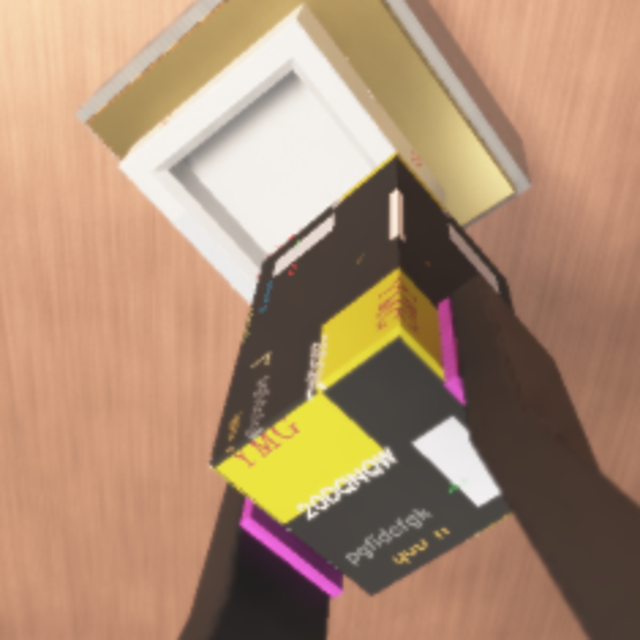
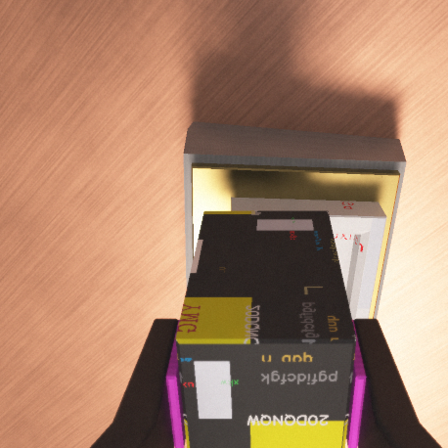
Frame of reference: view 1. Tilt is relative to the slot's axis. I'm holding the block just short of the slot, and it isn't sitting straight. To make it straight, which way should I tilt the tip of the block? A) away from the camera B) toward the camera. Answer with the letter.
B

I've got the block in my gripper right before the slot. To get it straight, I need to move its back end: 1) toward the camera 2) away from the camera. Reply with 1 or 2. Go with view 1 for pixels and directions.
2

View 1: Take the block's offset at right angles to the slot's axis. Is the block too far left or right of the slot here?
right

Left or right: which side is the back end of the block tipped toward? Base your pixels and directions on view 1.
Right

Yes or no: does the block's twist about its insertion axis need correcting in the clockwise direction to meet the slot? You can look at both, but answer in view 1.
Yes

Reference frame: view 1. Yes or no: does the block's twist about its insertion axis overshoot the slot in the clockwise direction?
No

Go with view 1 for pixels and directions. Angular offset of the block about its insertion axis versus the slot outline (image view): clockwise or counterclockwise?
counterclockwise
